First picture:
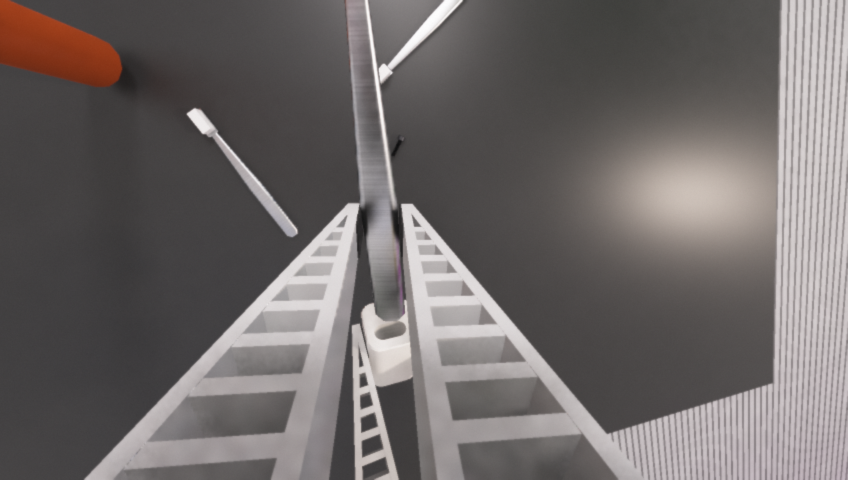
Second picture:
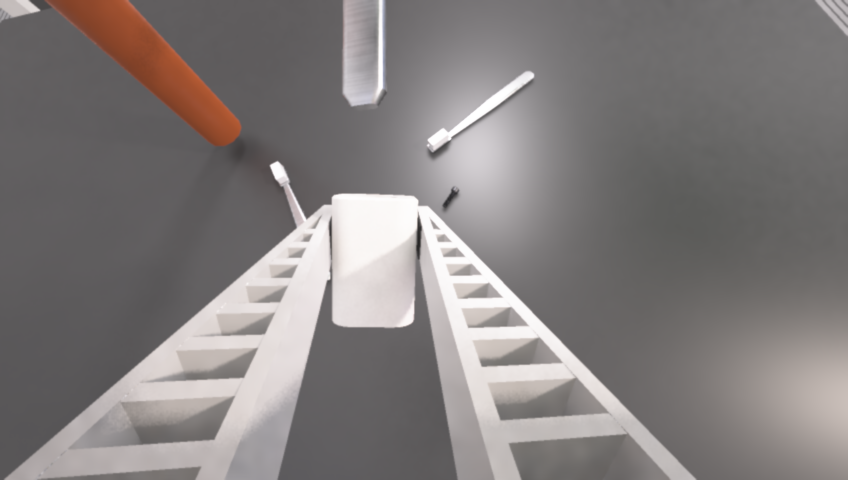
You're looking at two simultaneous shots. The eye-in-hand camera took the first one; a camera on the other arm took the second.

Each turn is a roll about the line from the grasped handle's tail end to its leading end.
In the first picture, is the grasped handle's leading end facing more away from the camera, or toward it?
Away

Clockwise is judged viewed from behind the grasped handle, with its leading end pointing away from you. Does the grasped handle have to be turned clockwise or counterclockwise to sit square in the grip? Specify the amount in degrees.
Counterclockwise, 8°
